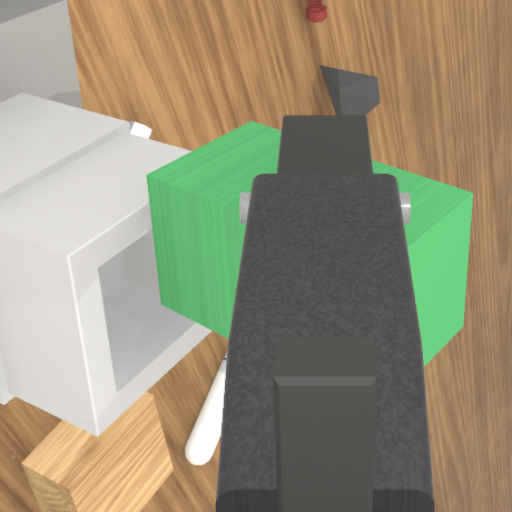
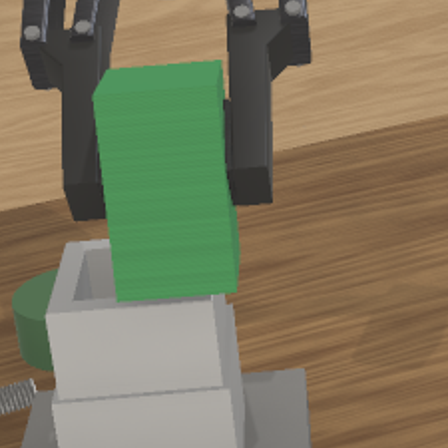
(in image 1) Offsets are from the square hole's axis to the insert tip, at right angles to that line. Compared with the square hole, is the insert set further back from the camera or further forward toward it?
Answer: Further back
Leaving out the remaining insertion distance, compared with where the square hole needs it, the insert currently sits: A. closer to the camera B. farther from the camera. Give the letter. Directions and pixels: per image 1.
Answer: B
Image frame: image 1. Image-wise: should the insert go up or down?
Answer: Down
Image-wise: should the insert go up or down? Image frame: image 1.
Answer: Down
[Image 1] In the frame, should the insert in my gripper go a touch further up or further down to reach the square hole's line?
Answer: down
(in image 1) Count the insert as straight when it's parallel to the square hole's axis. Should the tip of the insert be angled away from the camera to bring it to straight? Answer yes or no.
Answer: no
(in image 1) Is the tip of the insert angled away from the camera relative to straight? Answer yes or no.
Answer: yes
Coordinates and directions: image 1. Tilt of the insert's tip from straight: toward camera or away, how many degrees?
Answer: Away, 5.4°
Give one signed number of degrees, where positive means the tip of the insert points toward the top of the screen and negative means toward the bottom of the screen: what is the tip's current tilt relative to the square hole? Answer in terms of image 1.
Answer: 4.1
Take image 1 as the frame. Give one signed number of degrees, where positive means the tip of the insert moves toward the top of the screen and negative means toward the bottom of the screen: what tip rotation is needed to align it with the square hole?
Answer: -4.1
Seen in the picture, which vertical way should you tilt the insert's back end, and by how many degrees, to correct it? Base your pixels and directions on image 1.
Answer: Up, 4.1°
